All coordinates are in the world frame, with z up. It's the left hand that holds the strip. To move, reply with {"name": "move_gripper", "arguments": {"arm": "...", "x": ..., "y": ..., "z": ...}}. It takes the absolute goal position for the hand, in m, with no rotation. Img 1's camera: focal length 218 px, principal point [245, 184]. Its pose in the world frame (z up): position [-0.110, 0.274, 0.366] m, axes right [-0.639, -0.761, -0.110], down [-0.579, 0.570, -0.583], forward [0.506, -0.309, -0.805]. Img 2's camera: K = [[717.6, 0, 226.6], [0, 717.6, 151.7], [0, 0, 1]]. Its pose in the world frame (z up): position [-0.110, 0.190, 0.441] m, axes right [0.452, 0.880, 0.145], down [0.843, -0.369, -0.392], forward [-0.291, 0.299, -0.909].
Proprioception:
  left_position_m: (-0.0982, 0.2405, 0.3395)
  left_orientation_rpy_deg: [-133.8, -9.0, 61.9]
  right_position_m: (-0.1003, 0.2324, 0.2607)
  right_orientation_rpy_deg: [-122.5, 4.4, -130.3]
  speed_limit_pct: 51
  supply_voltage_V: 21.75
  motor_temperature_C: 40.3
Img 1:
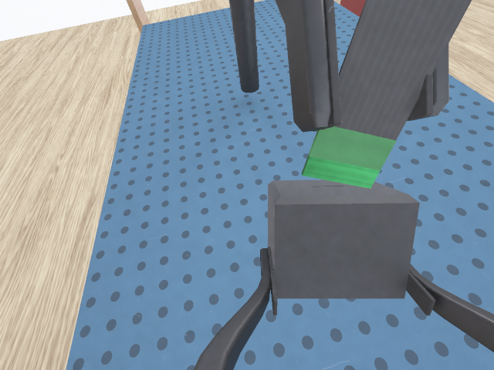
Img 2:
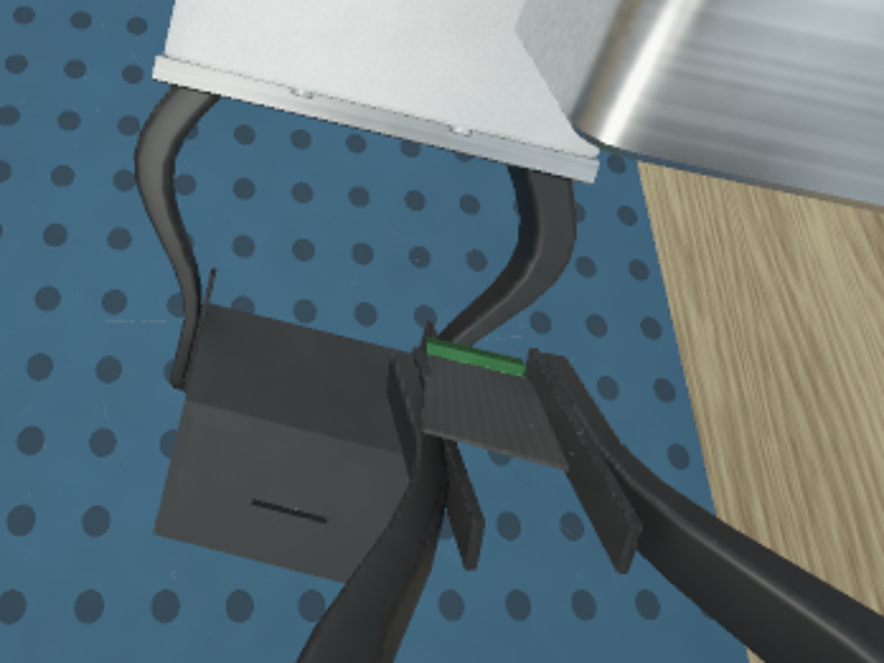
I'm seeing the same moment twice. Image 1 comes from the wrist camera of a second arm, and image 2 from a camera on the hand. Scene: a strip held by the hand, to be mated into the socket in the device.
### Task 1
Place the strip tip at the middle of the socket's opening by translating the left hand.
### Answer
{"name": "move_gripper", "arguments": {"arm": "left", "x": -0.0848, "y": 0.2104, "z": 0.2944}}
